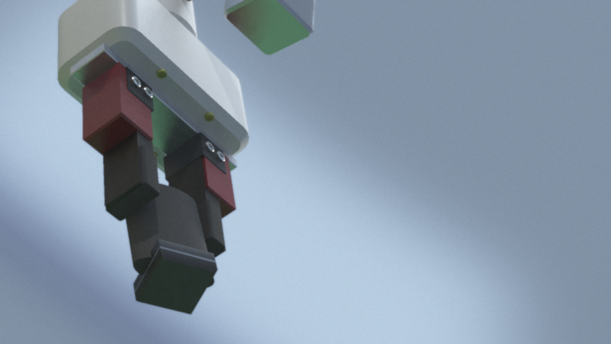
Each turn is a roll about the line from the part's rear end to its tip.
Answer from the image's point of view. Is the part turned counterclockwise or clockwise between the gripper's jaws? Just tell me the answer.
Counterclockwise
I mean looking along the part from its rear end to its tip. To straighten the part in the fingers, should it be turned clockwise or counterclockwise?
Counterclockwise
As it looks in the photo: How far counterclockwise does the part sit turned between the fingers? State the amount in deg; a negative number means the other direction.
24
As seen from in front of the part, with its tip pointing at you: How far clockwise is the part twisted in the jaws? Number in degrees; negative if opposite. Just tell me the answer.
-24
